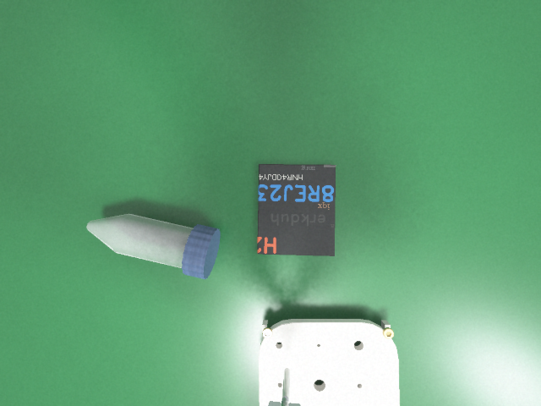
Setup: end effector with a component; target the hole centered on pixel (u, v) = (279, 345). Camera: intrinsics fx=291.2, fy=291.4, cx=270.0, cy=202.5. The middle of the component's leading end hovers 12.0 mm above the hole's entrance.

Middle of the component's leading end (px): [287, 370]
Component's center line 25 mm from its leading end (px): [285, 403]
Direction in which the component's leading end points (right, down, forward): [0.10, 0.00, 1.00]
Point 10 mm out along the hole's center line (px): [278, 354]
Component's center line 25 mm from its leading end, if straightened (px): [287, 402]
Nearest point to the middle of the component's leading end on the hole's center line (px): [278, 356]
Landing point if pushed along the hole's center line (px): [287, 358]
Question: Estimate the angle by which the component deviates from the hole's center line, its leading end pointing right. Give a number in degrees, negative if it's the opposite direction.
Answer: 2
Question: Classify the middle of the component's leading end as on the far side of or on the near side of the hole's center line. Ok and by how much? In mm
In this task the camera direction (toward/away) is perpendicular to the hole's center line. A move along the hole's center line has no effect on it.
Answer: Far side, 7.2 mm
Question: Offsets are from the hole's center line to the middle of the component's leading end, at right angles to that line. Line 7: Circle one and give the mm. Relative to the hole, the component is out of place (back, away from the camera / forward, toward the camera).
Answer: Back, away from the camera, 7.2 mm
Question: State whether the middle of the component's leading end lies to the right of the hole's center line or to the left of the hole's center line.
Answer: Right
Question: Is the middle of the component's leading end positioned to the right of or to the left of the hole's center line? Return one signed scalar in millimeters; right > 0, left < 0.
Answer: 4.7
